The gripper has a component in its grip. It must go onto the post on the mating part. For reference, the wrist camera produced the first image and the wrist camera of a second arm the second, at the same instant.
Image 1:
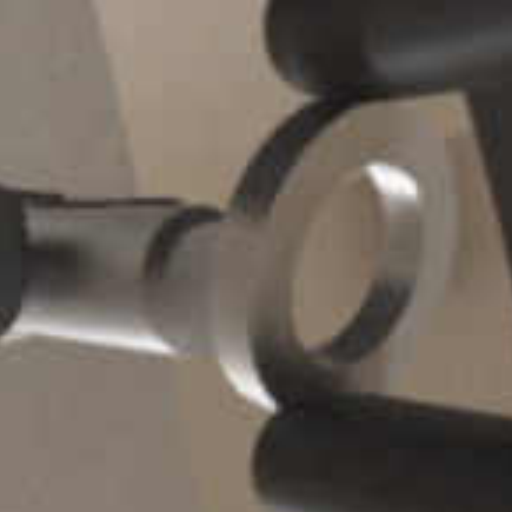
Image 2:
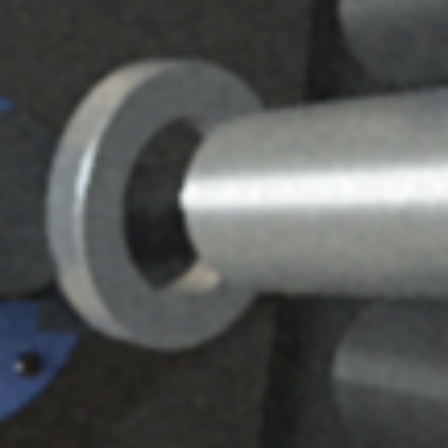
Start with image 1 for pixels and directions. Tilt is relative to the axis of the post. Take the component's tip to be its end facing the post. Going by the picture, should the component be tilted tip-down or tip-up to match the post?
tip-down
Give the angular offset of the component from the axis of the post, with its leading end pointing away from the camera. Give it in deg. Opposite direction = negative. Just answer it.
-7
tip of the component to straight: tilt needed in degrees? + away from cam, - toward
+7°
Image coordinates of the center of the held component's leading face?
[322, 253]
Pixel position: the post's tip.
[212, 282]
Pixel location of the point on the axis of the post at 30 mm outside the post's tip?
[407, 294]
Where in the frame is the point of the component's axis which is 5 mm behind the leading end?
[359, 266]
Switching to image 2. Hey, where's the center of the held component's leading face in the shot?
[189, 206]
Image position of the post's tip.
[248, 202]
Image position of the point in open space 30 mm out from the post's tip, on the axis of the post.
[113, 206]
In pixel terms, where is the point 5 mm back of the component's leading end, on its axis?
[160, 202]
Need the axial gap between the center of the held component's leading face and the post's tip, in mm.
18.1 mm
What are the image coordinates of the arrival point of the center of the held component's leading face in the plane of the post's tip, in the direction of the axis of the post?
[277, 204]
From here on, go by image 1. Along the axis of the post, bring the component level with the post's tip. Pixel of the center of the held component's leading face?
[212, 250]
